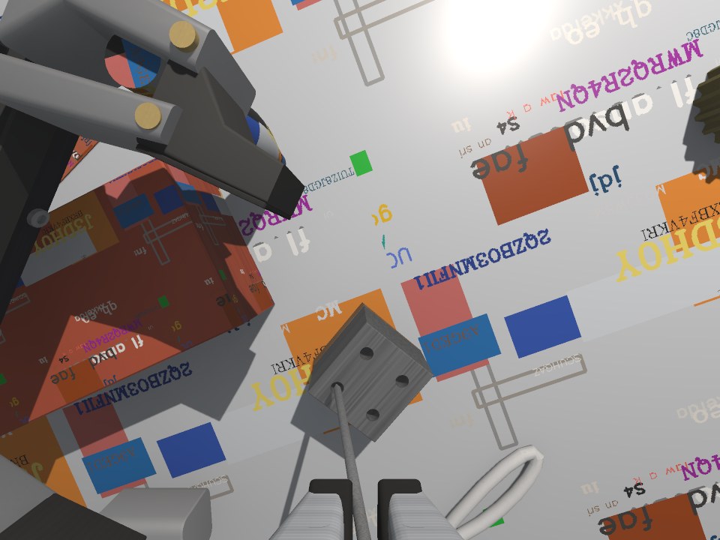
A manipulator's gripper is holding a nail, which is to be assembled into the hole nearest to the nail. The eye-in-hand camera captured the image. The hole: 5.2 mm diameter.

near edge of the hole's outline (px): (337, 381)
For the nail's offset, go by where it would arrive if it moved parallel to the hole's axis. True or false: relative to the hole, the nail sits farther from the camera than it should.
False
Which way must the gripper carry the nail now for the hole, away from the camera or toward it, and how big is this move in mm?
Away from the camera, 4.3 mm.
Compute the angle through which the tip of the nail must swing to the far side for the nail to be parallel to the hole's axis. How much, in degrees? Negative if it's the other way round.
-1
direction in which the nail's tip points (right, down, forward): [-0.14, -0.12, 0.98]
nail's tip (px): (336, 384)
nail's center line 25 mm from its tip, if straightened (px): (333, 422)
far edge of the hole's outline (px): (336, 394)
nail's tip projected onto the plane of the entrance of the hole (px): (337, 377)
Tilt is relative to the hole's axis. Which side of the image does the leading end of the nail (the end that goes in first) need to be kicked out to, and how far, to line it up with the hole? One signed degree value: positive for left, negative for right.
-7°
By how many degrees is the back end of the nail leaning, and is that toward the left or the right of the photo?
7°, toward the right.
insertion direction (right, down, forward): [-0.03, -0.14, 0.99]
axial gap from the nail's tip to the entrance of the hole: 5.7 mm
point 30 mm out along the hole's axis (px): (333, 434)
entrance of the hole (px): (337, 388)
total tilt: 7°
